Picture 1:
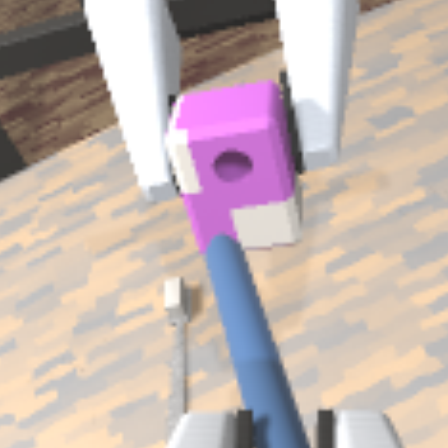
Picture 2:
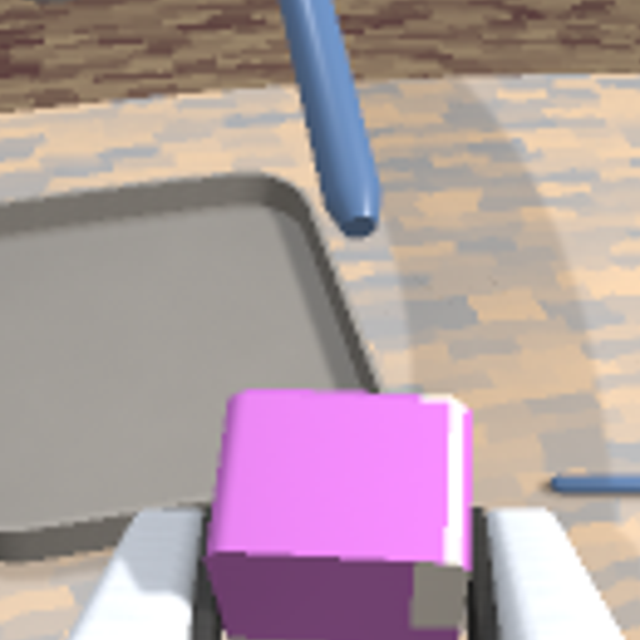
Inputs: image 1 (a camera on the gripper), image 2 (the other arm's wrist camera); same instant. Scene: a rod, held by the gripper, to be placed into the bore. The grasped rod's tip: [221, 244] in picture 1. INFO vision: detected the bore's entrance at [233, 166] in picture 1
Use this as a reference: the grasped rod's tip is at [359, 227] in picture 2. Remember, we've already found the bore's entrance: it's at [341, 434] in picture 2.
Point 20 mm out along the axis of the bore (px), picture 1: [225, 223]
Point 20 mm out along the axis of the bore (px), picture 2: [354, 278]
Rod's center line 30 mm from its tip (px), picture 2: [315, 44]
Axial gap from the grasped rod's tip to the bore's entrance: 27 mm
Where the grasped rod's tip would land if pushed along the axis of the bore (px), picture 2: [343, 431]
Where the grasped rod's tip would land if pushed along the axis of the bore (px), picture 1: [231, 165]

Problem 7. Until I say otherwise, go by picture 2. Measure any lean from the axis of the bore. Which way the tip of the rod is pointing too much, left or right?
It points too much to the right.

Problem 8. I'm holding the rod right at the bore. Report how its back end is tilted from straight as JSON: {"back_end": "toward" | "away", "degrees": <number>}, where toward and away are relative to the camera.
{"back_end": "toward", "degrees": 5}

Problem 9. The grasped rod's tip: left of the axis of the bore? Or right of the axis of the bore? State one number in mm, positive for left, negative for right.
0
